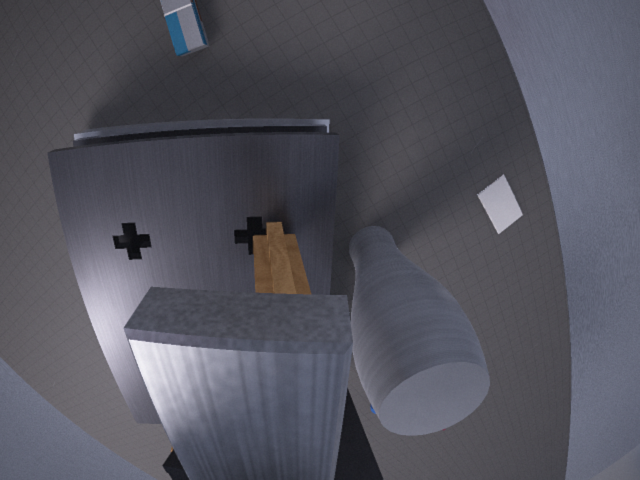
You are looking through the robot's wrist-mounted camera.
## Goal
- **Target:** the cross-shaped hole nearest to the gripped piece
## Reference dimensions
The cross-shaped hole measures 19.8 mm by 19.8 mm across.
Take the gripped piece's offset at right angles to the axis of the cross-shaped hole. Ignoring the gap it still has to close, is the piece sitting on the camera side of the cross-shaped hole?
No

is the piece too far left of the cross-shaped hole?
no

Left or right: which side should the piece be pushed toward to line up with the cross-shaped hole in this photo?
left
